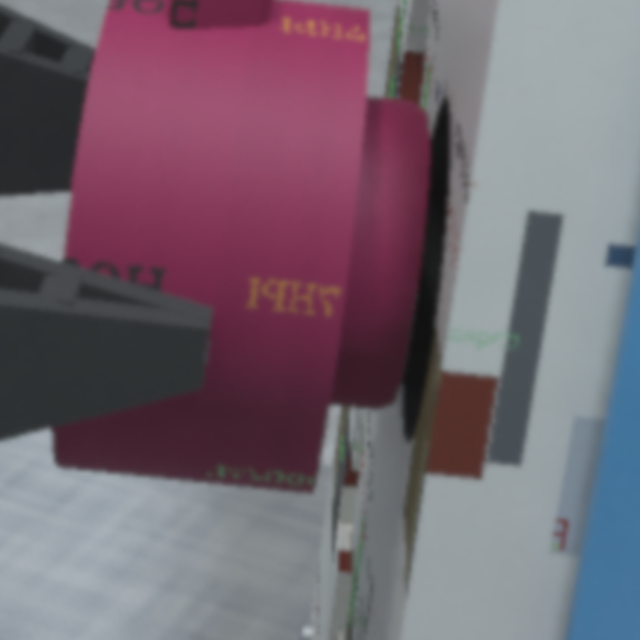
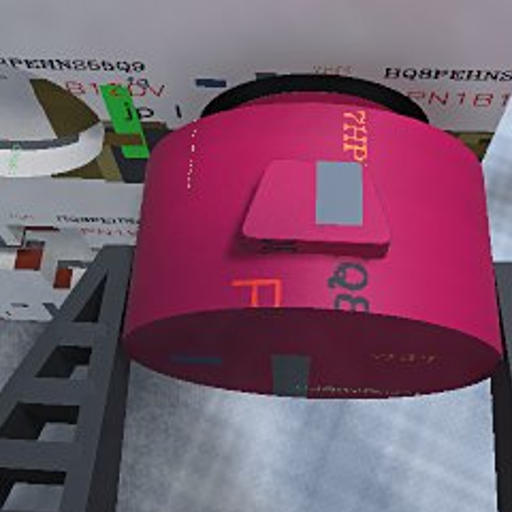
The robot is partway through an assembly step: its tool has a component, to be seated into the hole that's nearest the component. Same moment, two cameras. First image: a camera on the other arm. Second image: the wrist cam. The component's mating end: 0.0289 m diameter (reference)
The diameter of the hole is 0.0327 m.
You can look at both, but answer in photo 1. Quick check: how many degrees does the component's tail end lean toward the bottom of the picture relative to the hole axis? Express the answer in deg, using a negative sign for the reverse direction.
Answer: 0
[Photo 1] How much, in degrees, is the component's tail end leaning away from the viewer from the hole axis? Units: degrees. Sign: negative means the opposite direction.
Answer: 0
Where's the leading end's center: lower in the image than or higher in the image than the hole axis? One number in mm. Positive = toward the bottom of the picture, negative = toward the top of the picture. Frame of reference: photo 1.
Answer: -0.9
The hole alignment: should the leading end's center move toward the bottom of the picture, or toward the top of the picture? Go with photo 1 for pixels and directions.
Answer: down
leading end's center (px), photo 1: (408, 256)
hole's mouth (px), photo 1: (425, 267)
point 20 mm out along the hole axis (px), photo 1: (212, 244)
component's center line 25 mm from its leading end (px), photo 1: (140, 225)
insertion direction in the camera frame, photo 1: [0.99, 0.12, 0.09]
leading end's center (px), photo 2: (313, 140)
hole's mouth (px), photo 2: (313, 132)
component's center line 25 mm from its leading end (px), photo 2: (310, 323)
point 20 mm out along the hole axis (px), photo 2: (311, 272)
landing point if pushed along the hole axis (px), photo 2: (313, 129)
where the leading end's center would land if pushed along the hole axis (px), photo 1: (427, 258)
